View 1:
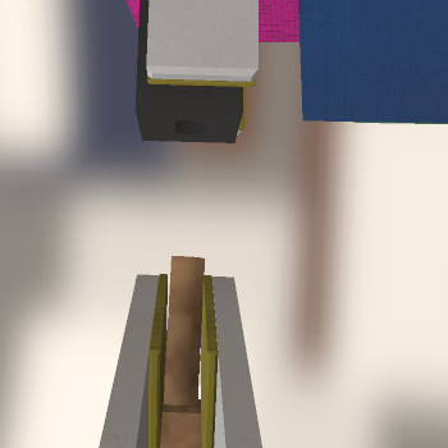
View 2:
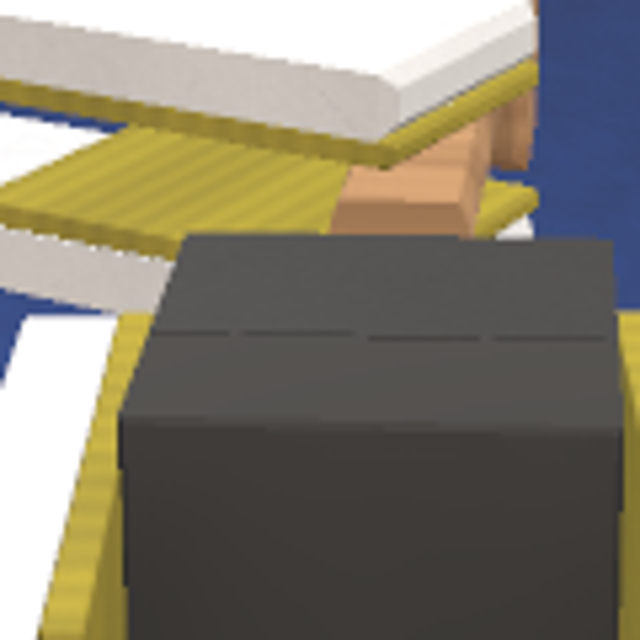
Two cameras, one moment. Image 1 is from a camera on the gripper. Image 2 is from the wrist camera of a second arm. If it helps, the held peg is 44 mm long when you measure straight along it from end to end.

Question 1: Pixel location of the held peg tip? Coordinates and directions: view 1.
(183, 257)
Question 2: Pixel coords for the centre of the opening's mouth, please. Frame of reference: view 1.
(188, 127)
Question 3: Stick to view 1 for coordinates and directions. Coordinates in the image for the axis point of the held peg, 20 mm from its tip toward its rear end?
(178, 353)
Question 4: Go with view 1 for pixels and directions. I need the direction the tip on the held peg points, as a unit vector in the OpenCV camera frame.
[0.05, -0.99, 0.10]
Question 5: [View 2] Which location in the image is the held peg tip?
(399, 239)
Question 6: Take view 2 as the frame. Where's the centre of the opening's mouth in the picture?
(397, 431)
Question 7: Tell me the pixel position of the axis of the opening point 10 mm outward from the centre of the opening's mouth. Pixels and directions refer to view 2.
(407, 358)
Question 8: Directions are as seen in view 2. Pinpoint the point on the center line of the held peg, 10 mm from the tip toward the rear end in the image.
(415, 184)
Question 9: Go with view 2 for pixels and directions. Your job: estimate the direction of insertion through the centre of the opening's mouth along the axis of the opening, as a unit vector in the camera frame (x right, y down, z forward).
[-0.06, 0.29, -0.96]
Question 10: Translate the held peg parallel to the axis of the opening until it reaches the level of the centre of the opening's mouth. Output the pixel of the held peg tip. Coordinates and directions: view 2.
(371, 425)
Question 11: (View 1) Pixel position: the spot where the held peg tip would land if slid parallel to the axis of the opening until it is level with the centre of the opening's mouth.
(187, 125)
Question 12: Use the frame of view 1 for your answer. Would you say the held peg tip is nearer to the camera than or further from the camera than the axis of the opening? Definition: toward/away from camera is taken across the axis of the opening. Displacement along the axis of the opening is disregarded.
Nearer
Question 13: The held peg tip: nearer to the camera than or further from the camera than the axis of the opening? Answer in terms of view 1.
Nearer
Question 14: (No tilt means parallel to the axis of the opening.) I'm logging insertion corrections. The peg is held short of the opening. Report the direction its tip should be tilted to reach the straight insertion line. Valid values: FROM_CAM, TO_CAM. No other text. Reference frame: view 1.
FROM_CAM
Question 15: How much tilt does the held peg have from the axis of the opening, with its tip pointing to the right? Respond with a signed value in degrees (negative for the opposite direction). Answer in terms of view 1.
+2
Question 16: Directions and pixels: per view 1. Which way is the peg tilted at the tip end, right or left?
Right
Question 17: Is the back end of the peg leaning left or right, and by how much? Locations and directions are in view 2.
Right, 3°
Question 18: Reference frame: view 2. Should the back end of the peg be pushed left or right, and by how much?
Left, 3°
